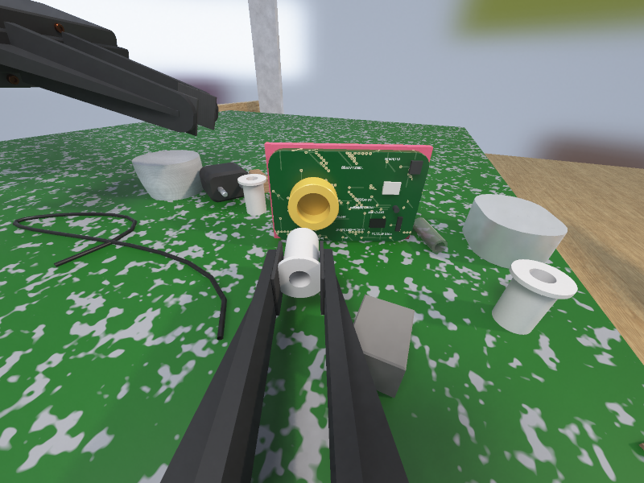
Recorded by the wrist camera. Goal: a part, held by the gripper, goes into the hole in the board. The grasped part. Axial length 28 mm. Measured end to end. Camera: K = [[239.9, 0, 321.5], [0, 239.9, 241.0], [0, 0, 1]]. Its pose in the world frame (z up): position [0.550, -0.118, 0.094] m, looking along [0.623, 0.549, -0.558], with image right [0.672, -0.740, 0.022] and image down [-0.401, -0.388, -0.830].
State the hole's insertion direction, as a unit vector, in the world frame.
[0.72, 0.69, 0.00]

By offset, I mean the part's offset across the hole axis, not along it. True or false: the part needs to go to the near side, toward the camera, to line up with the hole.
True

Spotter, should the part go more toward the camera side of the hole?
Yes

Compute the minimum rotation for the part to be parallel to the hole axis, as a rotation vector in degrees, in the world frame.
[0, 0, 0]

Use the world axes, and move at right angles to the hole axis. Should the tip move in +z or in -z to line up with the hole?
+z

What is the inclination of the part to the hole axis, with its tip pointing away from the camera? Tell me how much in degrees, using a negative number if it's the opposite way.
0

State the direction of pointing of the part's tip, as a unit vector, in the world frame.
[0.72, 0.69, 0.00]

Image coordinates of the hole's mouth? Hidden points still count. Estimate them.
(313, 208)

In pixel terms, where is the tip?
(302, 241)

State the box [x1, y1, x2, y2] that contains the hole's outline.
[296, 193, 330, 223]

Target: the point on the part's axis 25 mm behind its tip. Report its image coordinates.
(300, 273)

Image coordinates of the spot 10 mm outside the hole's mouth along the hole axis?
(313, 216)

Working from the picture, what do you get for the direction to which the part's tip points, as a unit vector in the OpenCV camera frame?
[-0.03, -0.56, 0.83]

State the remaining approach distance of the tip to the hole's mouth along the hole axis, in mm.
23.8 mm

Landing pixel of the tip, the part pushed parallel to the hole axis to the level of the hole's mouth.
(304, 219)

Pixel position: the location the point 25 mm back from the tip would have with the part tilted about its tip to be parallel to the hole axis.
(300, 273)
